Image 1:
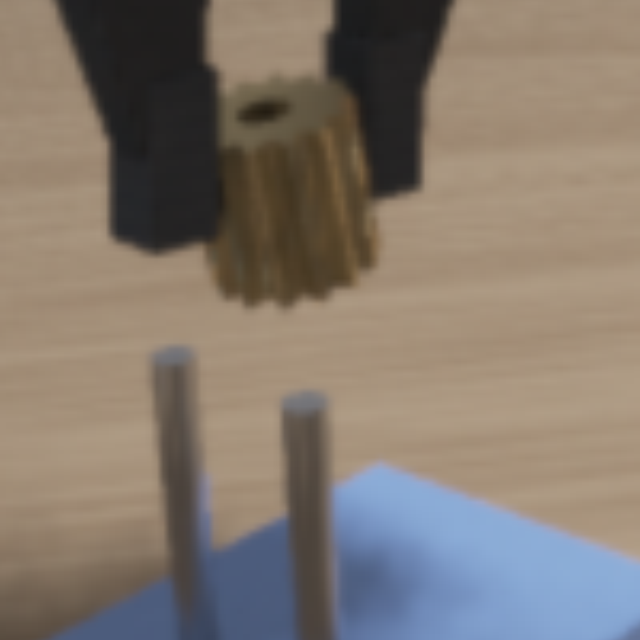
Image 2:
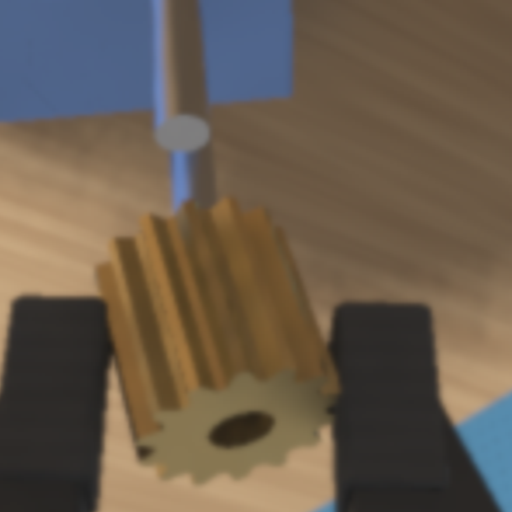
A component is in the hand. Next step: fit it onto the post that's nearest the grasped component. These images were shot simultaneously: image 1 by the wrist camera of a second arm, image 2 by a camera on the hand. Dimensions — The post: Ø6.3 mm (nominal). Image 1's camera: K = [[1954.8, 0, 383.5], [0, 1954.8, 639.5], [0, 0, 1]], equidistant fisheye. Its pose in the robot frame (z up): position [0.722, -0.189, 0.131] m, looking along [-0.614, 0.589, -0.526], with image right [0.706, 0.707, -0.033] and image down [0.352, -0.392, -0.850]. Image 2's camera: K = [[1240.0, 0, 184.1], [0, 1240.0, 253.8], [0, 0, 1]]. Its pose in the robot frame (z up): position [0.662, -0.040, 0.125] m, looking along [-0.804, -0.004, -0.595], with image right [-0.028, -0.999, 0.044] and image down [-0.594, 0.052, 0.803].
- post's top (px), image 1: [305, 401]
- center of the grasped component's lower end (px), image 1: [296, 265]
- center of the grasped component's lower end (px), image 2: [189, 262]
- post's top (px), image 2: [182, 134]
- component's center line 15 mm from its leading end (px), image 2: [225, 379]
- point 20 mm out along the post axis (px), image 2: [190, 275]
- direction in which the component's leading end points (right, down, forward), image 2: [-0.24, -0.77, 0.59]
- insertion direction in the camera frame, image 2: [-0.04, -0.80, 0.59]
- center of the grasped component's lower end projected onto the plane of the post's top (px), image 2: [182, 134]
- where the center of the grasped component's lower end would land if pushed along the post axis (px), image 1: [304, 401]

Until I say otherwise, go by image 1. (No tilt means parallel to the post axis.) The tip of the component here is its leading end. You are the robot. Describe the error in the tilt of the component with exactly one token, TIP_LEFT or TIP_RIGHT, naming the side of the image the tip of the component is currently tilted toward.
TIP_RIGHT

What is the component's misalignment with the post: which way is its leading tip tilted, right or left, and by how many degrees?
Right, 8 degrees
